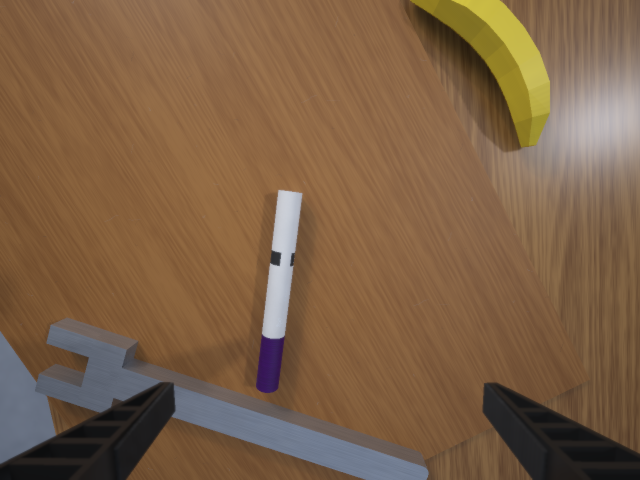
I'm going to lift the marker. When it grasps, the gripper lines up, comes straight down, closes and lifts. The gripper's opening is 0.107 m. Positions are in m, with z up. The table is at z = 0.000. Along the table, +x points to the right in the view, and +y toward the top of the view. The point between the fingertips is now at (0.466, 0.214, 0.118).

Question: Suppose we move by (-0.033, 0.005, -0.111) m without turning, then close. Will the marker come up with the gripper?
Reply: Yes.

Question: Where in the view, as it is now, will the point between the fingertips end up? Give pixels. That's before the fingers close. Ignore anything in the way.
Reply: (279, 291)
